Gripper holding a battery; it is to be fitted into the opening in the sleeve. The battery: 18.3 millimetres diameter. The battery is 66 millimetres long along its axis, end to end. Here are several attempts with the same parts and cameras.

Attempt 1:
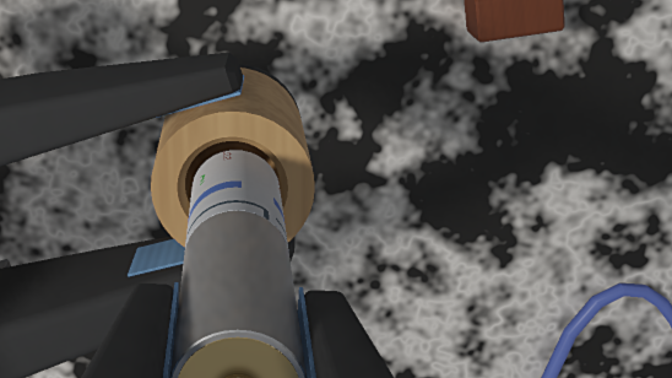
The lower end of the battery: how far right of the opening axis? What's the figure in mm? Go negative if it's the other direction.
1

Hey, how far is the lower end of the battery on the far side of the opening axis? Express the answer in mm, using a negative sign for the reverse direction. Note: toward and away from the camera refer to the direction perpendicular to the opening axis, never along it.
0

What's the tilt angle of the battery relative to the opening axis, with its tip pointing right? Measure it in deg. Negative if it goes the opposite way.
0

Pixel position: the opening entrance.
(232, 188)

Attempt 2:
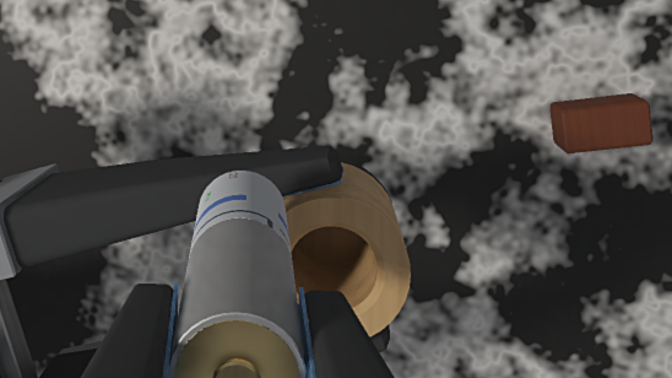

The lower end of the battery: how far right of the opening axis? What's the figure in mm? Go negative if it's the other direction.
-21

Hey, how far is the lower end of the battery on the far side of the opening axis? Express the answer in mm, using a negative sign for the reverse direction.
-17

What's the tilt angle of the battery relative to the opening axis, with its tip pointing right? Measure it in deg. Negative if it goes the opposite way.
-4

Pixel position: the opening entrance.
(332, 271)

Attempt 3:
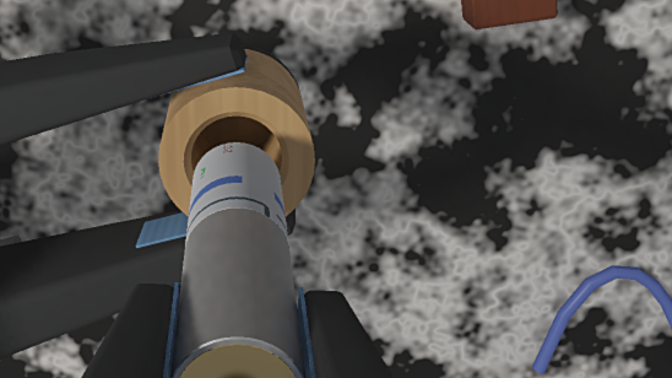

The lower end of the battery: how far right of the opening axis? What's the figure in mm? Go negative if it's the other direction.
0

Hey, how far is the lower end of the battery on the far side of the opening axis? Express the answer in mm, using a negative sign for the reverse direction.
0

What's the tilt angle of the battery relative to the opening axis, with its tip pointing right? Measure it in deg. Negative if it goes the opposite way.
0

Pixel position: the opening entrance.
(236, 161)

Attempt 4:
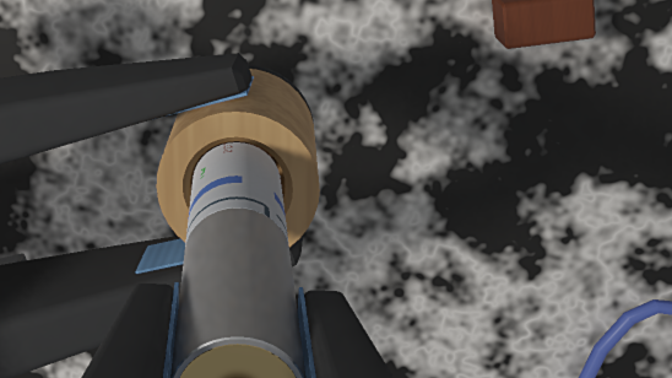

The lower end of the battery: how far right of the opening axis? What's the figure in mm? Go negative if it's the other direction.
0

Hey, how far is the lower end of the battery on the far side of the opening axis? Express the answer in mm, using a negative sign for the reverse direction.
-2

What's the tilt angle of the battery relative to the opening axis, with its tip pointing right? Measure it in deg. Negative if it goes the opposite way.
-3

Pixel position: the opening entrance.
(237, 188)

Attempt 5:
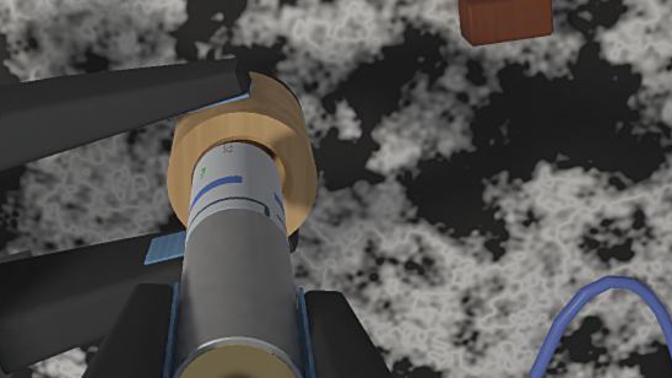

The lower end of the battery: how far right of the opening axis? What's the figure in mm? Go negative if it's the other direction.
-1

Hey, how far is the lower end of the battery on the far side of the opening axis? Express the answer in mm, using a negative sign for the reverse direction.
-8

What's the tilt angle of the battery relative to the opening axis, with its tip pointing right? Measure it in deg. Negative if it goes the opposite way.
0

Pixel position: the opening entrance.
(241, 182)

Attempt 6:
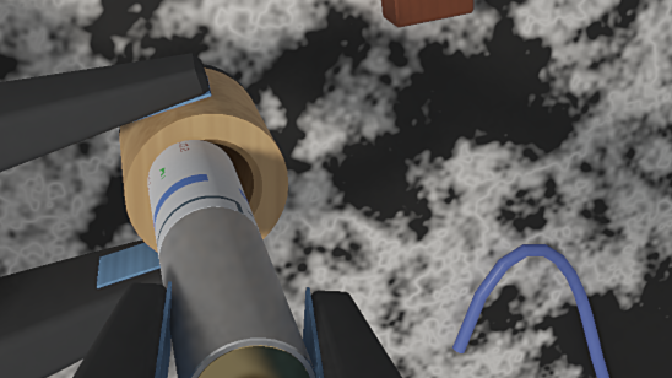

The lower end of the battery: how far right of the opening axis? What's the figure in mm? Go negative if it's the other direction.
-3

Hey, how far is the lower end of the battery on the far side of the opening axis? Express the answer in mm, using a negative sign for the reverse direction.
-4

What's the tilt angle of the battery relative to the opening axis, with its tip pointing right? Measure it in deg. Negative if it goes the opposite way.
0

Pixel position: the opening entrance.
(207, 191)

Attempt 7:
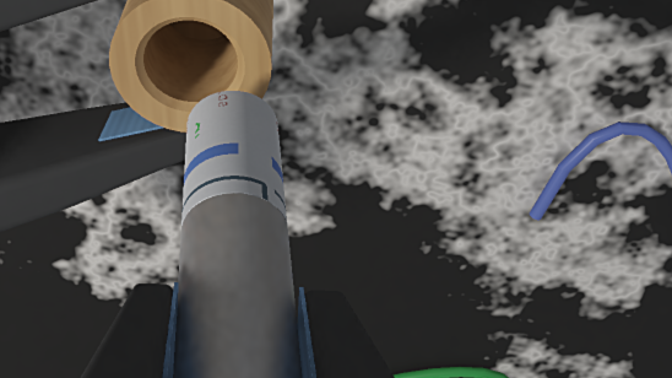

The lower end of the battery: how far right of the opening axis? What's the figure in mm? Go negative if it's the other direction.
11

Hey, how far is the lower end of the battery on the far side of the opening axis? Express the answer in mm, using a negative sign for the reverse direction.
5

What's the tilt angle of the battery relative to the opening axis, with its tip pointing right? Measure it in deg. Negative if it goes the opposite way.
-5

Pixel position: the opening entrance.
(189, 65)
